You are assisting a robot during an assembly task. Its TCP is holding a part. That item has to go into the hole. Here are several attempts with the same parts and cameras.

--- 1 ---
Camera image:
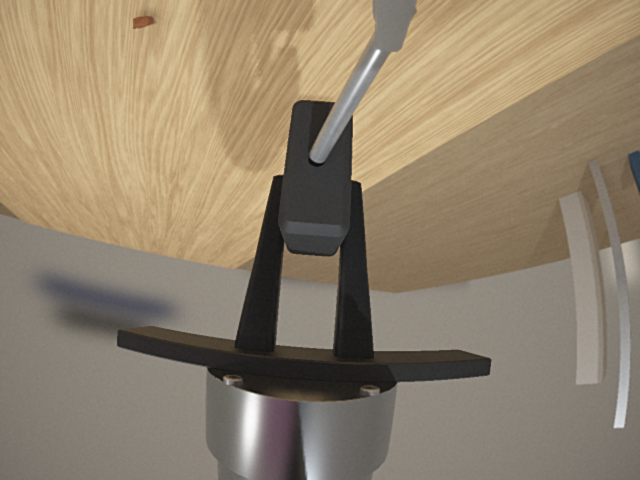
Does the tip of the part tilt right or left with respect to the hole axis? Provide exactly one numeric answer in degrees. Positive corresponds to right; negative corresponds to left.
-17

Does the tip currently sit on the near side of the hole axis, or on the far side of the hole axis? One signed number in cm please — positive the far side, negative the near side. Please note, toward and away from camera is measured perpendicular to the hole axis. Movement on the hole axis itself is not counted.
0.00

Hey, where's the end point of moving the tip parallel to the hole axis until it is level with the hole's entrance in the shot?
[316, 158]

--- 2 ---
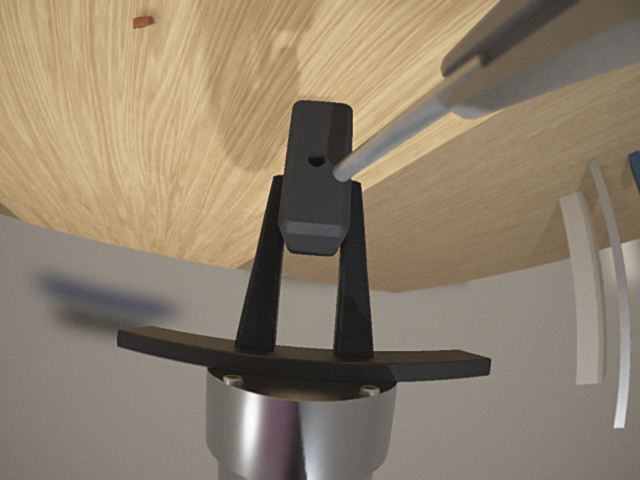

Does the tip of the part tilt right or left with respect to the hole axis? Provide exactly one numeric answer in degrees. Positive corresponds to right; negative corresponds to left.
-20

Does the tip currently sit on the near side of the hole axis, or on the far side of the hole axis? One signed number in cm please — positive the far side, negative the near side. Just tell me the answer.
-0.56

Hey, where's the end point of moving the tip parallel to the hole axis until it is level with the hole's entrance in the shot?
[338, 181]

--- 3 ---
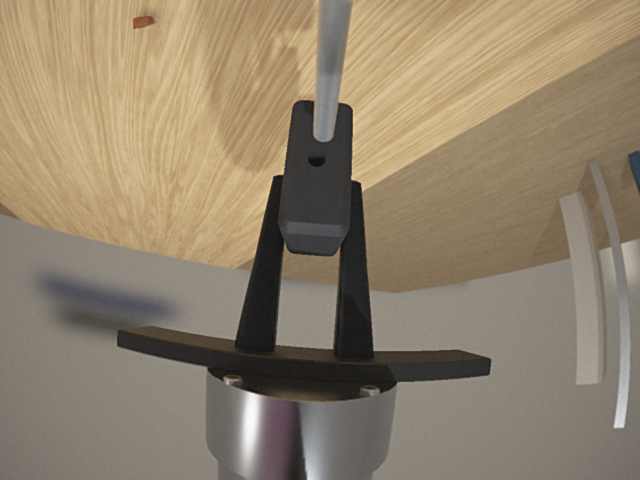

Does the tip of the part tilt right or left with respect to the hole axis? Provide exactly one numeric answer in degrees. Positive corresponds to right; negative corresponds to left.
0

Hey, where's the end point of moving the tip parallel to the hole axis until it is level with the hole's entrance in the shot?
[321, 159]

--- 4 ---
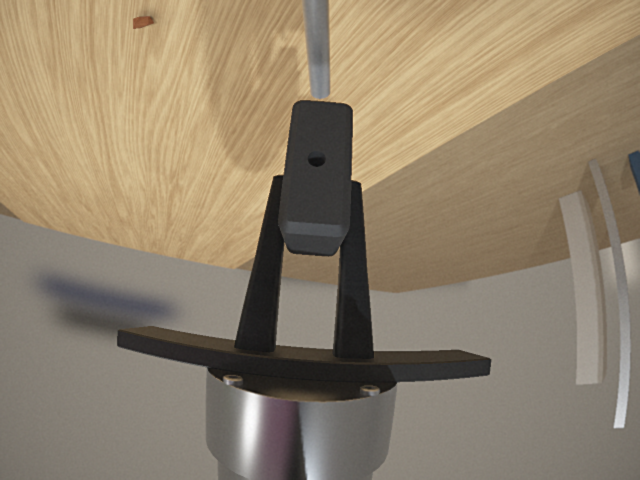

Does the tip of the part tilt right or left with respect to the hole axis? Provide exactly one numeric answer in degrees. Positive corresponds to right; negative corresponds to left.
4

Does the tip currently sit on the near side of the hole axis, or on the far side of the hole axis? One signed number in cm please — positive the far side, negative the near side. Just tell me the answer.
0.81

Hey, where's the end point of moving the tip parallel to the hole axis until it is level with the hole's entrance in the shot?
[317, 133]

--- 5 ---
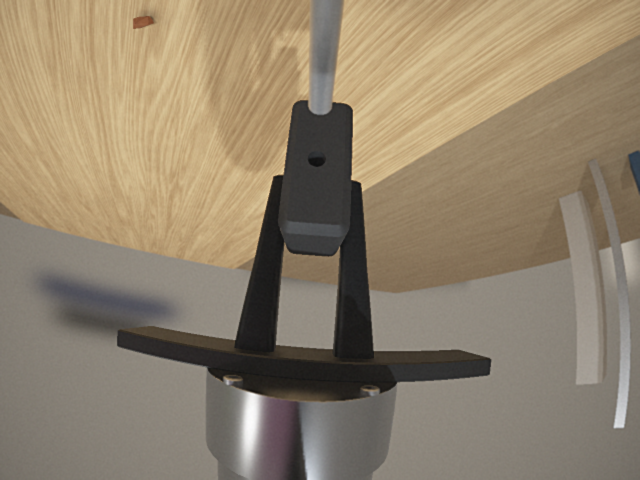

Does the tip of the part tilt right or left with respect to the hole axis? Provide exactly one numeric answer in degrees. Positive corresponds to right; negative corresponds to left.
0

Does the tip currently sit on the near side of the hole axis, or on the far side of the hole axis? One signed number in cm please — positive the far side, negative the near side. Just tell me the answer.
0.00

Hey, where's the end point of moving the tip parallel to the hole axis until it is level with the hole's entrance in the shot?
[316, 158]

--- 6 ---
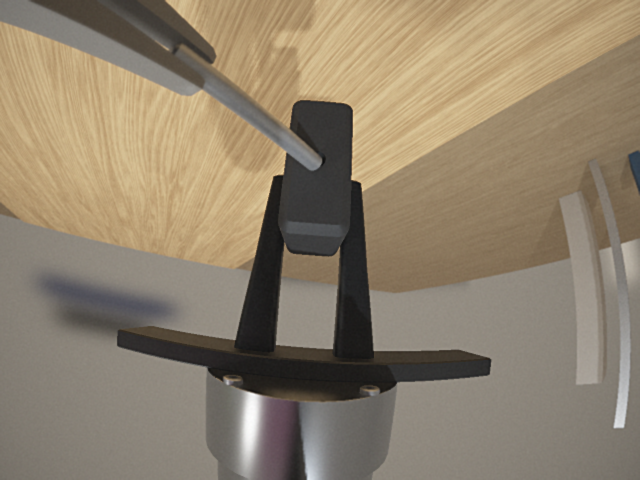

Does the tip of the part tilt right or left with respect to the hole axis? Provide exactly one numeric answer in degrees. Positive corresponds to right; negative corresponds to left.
33

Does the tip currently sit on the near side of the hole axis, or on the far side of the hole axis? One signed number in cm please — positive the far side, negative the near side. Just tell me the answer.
-0.20

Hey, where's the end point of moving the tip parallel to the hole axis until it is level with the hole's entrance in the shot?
[315, 165]

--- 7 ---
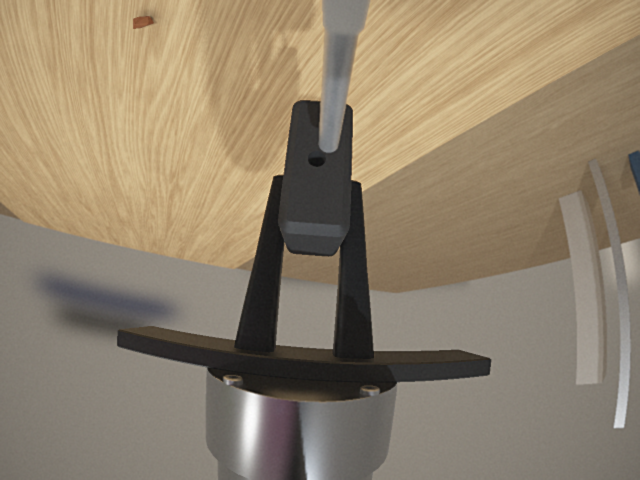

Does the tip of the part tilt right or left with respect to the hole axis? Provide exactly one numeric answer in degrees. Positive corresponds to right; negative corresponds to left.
0

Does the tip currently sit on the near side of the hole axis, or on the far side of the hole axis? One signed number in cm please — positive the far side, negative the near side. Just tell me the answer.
-0.13

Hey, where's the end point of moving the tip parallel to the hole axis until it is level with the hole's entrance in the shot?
[325, 163]

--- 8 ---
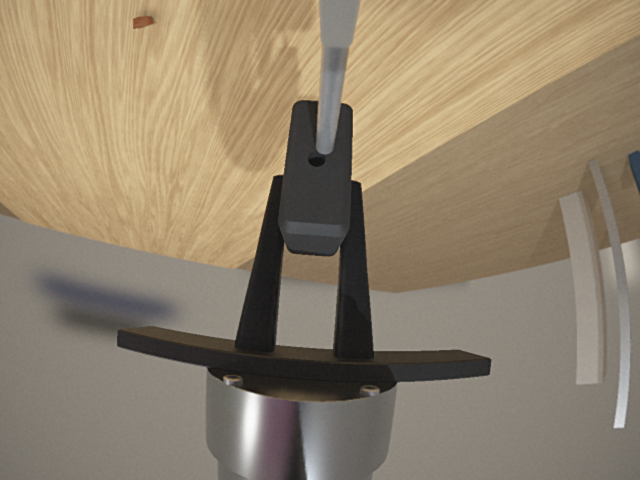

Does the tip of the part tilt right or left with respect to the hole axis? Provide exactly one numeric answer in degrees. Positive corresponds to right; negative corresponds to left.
0

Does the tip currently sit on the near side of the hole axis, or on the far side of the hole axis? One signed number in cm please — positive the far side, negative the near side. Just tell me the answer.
0.23

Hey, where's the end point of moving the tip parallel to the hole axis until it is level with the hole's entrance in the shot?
[324, 152]
